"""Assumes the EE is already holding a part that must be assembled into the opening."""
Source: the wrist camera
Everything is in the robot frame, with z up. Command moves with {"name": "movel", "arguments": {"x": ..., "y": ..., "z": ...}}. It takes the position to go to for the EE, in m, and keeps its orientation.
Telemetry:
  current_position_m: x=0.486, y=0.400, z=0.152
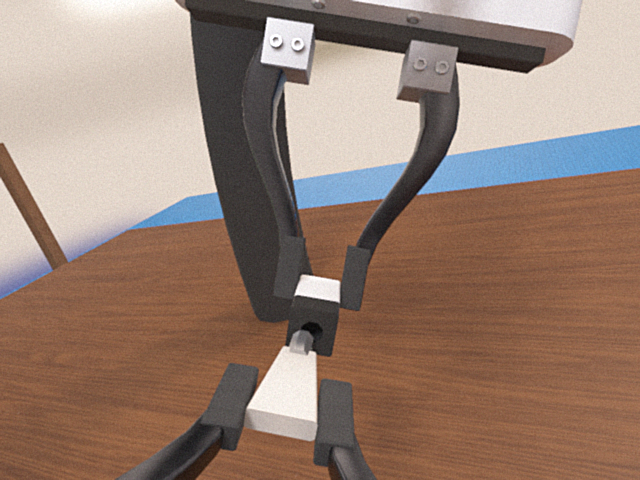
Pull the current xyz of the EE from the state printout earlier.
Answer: x=0.486, y=0.400, z=0.152
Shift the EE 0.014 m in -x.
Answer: {"name": "movel", "arguments": {"x": 0.472, "y": 0.400, "z": 0.152}}
